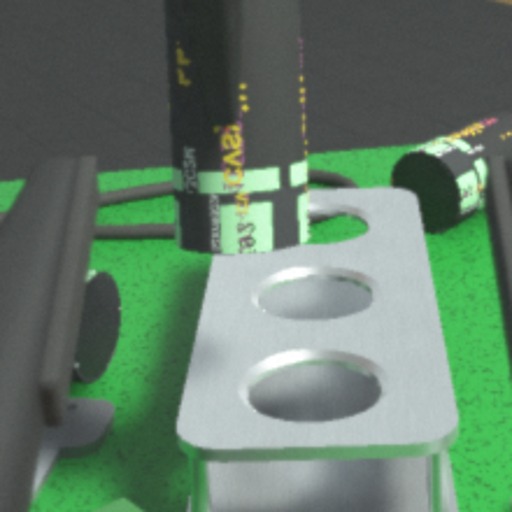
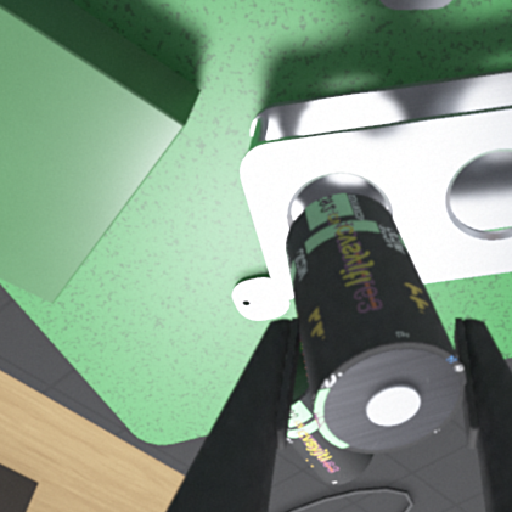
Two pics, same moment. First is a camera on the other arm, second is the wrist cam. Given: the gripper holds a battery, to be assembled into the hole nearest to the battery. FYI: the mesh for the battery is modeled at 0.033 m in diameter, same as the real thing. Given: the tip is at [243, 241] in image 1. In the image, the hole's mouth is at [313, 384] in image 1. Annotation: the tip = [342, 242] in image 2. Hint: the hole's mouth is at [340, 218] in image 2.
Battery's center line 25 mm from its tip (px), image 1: [238, 139]
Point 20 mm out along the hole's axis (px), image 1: [310, 308]
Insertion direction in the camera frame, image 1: [0.04, 0.98, 0.18]
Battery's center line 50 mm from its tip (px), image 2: [381, 365]
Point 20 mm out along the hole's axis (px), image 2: [340, 253]
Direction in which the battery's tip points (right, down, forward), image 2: [-0.23, -0.54, 0.81]
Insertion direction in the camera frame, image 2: [-0.05, -0.58, 0.81]
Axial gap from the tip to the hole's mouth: 36.4 mm
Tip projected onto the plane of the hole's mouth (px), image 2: [342, 177]
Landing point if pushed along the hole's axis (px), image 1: [250, 379]
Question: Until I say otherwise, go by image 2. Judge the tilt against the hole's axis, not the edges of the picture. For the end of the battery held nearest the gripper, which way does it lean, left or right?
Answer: right
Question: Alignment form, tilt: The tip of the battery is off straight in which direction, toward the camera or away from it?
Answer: The tip is off straight by 2.6° away from the camera.
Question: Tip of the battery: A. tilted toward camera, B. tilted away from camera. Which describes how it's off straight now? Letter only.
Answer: B
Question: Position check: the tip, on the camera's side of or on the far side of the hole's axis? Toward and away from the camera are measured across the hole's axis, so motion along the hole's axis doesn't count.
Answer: Camera's side
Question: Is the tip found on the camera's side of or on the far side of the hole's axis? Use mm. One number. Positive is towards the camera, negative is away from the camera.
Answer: 16.4
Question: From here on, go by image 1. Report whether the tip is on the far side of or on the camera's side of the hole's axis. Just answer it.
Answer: Far side
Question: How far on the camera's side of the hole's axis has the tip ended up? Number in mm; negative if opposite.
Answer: -4.4
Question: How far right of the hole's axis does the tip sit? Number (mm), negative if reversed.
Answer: -15.8
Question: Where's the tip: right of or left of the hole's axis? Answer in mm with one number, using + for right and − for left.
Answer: -15.8
